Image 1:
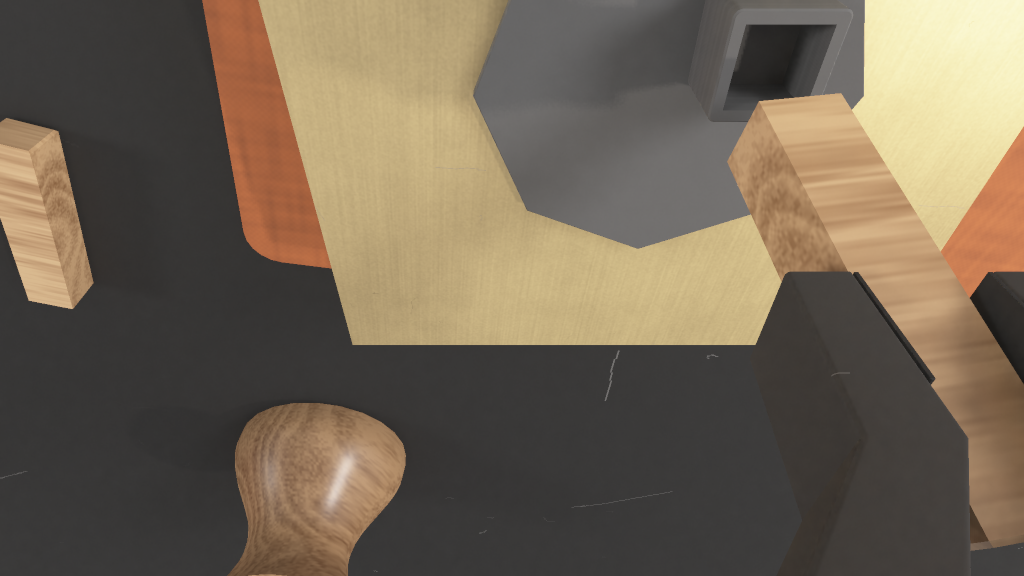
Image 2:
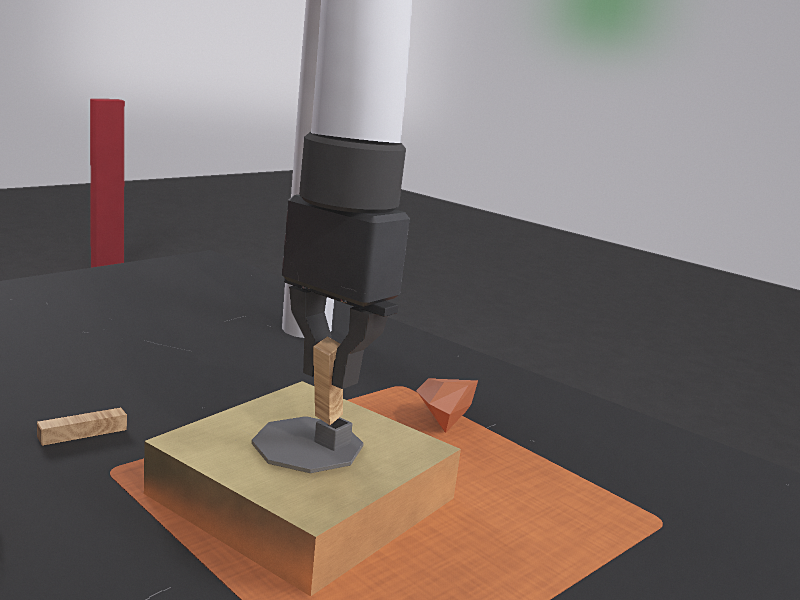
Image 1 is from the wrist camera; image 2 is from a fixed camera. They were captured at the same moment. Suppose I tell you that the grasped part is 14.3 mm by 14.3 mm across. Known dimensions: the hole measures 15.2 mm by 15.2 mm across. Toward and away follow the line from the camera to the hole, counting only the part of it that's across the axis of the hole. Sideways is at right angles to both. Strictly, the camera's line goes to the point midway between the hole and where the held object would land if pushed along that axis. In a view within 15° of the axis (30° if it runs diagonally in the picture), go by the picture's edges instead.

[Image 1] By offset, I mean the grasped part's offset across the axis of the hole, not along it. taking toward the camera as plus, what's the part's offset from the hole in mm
-5 mm
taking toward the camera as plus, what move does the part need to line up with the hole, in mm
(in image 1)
+5 mm
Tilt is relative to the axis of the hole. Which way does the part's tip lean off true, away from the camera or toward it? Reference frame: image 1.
Toward
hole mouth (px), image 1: [776, 69]
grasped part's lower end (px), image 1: [779, 126]
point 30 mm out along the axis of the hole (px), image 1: [852, 156]
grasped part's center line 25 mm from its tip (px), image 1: [842, 244]
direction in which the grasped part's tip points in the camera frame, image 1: [-0.16, -0.86, 0.48]
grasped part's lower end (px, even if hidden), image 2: [329, 415]
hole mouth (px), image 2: [334, 422]
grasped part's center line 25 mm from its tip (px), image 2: [328, 390]
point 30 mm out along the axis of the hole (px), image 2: [337, 385]
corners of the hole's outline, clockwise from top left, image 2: [319, 421], [333, 415], [348, 422], [335, 429]
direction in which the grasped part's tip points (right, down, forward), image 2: [-0.04, 0.79, 0.61]
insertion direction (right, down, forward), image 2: [-0.11, 0.95, 0.30]
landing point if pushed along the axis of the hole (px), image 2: [328, 425]
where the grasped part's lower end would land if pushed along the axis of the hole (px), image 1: [765, 107]
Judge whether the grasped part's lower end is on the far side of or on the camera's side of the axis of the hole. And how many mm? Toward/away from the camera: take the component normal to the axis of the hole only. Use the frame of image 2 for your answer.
5 mm to the camera's side
